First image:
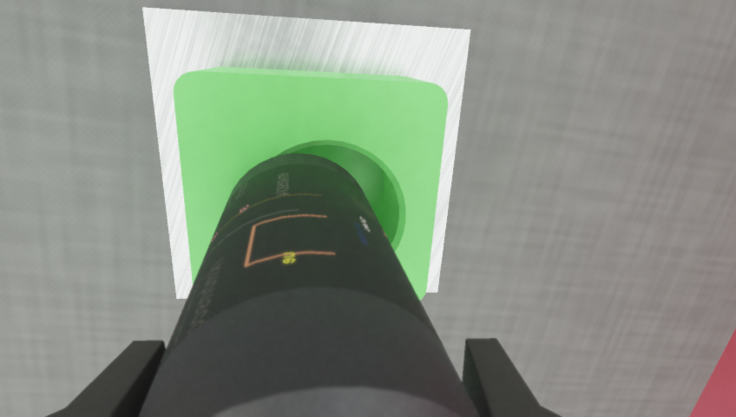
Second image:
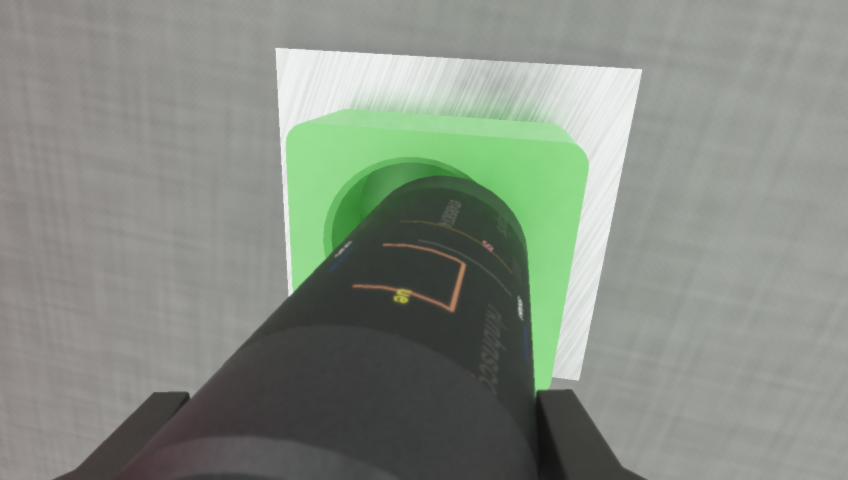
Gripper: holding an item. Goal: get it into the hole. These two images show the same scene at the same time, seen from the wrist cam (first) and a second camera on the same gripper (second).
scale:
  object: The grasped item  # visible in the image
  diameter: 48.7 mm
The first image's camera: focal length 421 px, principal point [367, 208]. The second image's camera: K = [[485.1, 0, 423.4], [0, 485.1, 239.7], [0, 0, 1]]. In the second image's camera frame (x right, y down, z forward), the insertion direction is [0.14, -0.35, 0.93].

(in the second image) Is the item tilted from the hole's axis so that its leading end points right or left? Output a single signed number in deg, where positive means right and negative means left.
2
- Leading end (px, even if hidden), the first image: [299, 221]
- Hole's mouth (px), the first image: [326, 220]
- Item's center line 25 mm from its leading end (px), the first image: [300, 253]
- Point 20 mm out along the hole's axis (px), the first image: [329, 244]
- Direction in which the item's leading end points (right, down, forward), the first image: [-0.17, -0.35, 0.92]
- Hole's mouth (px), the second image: [413, 249]
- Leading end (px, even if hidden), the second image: [444, 254]
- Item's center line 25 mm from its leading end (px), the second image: [430, 291]
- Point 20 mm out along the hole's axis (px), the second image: [401, 277]
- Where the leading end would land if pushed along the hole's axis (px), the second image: [444, 253]
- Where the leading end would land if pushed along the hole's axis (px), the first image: [299, 220]
